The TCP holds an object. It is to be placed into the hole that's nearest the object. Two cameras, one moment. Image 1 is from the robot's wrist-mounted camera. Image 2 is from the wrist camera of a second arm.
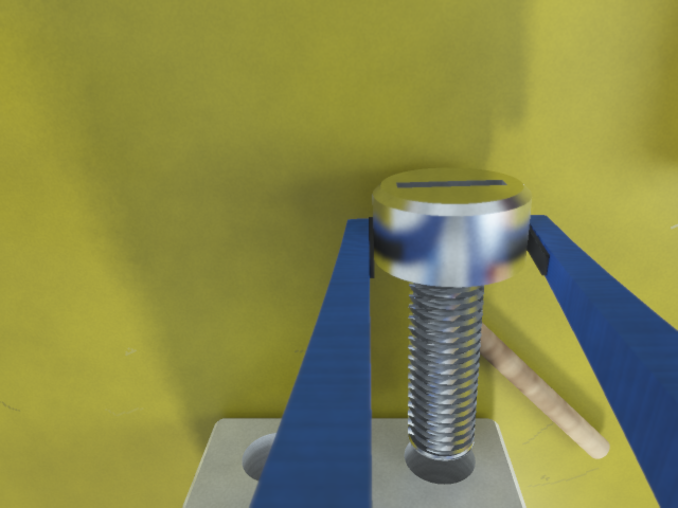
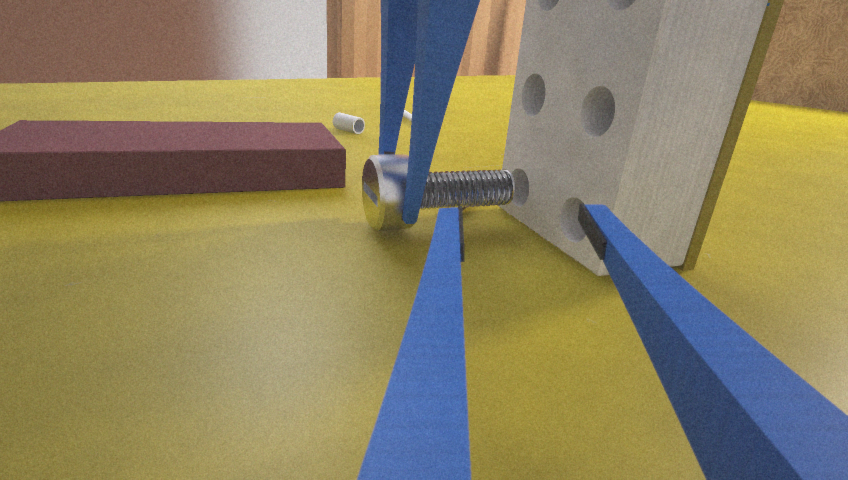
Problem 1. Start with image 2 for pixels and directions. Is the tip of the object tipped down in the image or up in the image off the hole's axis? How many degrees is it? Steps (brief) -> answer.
Tip at (506, 187)
50 mm back along its center line: (423, 190)
If it were straight, that would be at (423, 191)
The difference has a component of 0.0 px up in the image
At about 1.93 px/mm, that's 0.0 / 1.93 = 0.0 mm
Its back end leans asin(0.0 / 50) = 0° that way
=> 0°
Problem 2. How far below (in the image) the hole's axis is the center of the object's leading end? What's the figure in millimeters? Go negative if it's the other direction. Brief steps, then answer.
Tip at (506, 187), hole at (518, 187)
Gap along the axis ≈ 7.7 mm
Pushed straight in, it lands at (518, 186)
Its miss has a component of 1.0 px up in the image
Scale that way ≈ 1.78 px/mm
Offset = 1.0 / 1.78 = 0.6 mm
=> -0.6
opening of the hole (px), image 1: (439, 457)
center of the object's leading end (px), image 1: (440, 438)
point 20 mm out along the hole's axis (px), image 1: (441, 403)
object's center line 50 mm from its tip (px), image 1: (446, 288)
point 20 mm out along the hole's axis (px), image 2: (487, 189)
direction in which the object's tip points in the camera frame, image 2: [0.93, -0.08, 0.36]
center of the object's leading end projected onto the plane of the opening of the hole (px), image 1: (439, 458)
